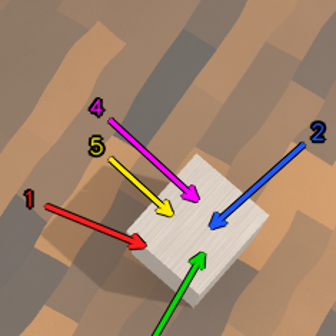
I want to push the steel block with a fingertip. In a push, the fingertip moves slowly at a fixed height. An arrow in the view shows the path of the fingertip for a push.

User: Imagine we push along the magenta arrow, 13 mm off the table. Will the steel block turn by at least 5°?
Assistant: Yes.
